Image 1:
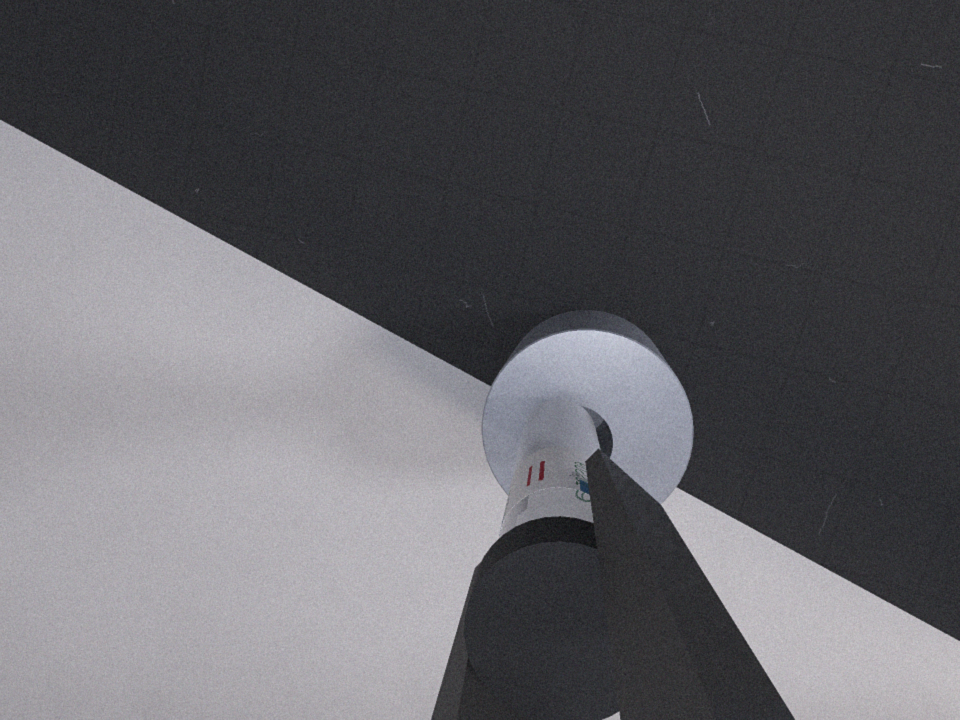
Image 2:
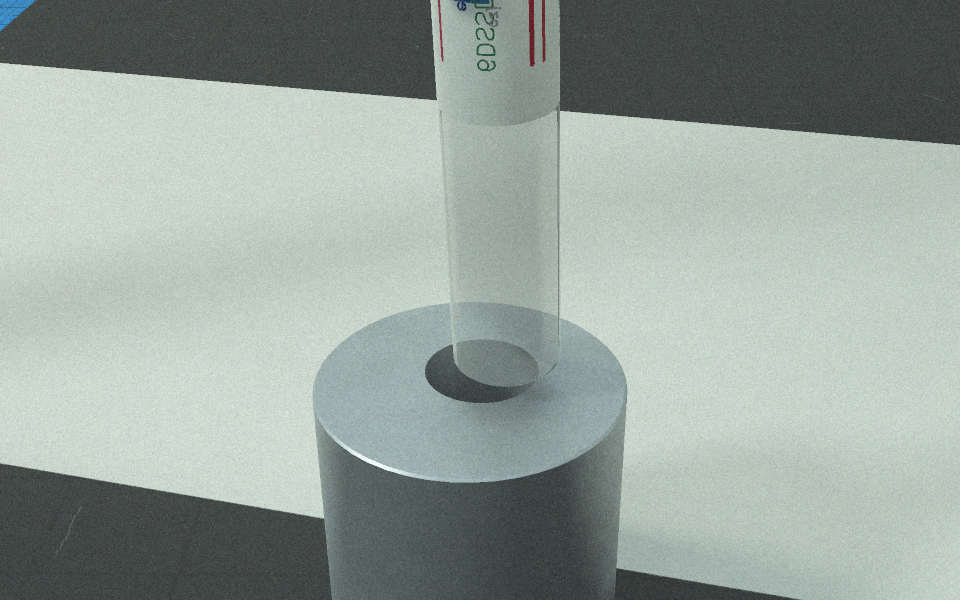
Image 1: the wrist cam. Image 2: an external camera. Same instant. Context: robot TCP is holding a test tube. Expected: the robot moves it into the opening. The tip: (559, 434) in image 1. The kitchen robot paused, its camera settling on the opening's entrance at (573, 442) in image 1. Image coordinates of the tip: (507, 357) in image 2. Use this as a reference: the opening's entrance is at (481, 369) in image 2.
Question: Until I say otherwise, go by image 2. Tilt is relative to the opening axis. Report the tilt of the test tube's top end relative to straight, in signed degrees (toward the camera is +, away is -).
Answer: +3°
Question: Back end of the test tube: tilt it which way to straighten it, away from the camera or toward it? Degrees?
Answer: Away from the camera, 3°
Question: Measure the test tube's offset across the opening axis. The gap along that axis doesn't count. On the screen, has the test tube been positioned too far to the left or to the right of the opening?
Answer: It has been positioned too far to the right.
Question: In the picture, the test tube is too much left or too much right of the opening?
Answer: Too much right
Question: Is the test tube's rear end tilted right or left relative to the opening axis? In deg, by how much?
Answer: 2 degrees left
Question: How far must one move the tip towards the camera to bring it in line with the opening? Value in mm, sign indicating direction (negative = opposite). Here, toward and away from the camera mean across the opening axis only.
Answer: -2.6
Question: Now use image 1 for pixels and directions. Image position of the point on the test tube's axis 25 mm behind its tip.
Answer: (559, 458)
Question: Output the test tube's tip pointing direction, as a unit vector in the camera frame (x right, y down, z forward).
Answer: [0.11, -0.12, 0.99]
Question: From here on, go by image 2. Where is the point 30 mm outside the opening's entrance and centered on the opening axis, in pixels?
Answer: (480, 227)
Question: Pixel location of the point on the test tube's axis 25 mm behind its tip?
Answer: (503, 240)
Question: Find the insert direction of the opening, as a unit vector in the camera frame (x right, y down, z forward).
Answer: [0.01, 0.86, 0.51]
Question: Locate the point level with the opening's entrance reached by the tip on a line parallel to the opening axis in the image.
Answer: (507, 377)
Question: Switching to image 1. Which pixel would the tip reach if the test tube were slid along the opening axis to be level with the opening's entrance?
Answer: (559, 429)
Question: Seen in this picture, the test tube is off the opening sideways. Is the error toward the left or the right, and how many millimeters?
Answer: Toward the left, 4.2 mm
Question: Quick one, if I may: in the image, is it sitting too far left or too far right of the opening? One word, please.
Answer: left
